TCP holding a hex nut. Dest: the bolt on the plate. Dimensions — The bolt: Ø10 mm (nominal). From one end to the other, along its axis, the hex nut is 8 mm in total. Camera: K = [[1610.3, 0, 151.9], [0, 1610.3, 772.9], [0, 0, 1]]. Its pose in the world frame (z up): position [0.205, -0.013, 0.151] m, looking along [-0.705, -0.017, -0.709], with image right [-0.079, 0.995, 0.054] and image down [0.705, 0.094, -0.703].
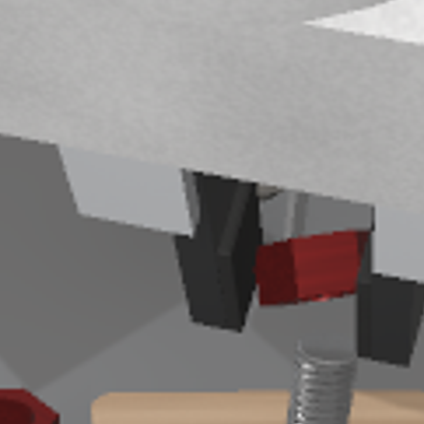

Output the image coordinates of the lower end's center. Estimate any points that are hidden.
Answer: x=320, y=298

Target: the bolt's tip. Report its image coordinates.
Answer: x=328, y=345

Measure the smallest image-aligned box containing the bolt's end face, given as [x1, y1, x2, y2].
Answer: [297, 329, 359, 362]

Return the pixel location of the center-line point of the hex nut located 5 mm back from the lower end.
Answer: x=316, y=263

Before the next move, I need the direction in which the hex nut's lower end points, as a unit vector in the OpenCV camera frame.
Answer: [0.14, 0.96, 0.23]

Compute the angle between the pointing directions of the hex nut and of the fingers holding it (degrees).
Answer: 64 degrees

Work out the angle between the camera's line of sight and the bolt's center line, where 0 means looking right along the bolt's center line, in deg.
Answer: 60 degrees

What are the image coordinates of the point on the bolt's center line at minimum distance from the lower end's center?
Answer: x=336, y=293

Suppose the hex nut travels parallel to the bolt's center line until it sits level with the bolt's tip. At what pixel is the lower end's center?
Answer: x=313, y=351

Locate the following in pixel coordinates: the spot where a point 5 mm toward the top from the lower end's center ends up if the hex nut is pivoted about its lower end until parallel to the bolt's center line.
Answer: x=325, y=267

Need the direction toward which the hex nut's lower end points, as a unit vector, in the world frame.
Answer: [0.50, 0.23, -0.83]

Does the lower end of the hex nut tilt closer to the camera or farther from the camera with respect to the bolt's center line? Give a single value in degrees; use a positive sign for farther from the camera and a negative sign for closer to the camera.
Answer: -30

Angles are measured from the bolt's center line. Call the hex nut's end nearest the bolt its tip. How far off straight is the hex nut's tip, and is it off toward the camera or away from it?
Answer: 30°, toward the camera

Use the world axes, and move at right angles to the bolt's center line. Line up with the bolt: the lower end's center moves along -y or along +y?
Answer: +y

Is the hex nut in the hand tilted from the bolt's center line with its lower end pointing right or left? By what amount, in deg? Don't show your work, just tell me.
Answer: right, 15 degrees

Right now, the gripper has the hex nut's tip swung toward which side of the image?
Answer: Right

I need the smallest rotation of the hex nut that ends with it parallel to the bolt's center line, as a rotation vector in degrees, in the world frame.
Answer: [-14, 30, 0]

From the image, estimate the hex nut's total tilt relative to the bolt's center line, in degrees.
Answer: 33 degrees
